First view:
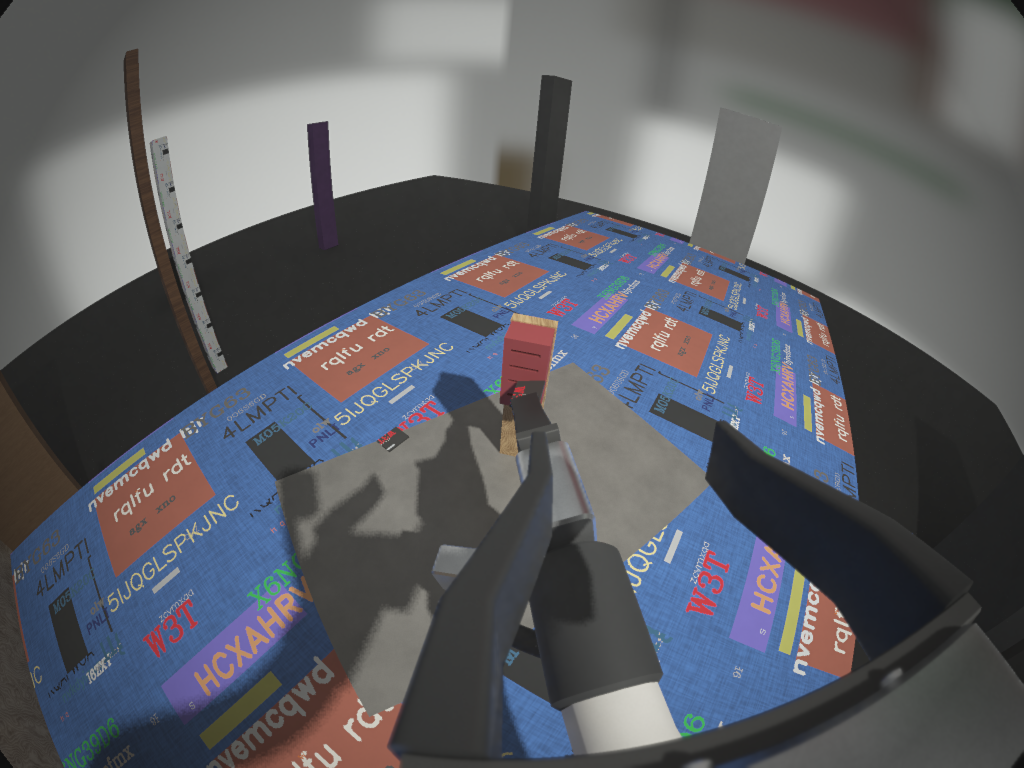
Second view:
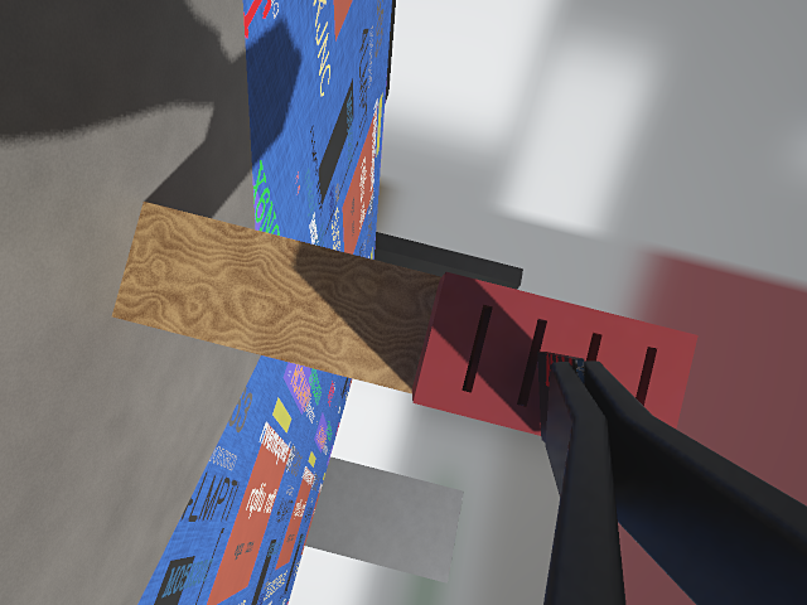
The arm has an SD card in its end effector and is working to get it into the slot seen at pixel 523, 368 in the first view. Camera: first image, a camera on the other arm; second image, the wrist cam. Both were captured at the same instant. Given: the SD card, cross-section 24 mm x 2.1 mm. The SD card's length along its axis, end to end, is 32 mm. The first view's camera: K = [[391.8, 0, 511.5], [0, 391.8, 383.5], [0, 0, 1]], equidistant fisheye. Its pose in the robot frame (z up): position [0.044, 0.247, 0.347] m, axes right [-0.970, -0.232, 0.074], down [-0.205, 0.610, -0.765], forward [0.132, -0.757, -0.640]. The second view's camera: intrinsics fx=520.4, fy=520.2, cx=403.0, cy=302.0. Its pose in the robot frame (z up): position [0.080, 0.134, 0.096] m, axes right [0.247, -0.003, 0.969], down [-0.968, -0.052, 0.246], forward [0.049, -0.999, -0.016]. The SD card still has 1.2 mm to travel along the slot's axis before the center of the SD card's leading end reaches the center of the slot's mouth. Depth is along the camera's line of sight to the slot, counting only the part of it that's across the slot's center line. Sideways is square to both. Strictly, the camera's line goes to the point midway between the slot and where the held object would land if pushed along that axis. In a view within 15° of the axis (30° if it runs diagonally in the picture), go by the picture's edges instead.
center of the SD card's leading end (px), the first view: (531, 381)
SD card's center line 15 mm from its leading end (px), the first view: (528, 392)
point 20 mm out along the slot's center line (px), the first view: (518, 383)
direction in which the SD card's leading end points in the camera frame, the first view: [0.23, -0.61, 0.76]
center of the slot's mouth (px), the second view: (587, 376)
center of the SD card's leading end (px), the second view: (543, 395)
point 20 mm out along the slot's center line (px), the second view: (616, 385)
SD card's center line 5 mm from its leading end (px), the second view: (547, 397)
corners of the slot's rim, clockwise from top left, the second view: (592, 332), (602, 334), (581, 421), (572, 418)
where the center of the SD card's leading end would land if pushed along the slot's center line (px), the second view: (541, 394)
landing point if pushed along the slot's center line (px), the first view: (531, 380)
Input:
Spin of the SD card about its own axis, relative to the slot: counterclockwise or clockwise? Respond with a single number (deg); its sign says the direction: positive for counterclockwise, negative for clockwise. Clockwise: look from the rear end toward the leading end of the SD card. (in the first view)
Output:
16
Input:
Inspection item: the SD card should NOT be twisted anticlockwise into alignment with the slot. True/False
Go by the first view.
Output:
True
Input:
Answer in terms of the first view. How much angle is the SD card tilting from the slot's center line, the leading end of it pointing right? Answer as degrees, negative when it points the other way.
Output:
0
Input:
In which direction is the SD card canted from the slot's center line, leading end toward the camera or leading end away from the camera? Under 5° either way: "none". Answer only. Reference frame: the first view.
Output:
none
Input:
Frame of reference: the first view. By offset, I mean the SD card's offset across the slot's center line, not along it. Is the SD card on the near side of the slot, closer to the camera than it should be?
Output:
No
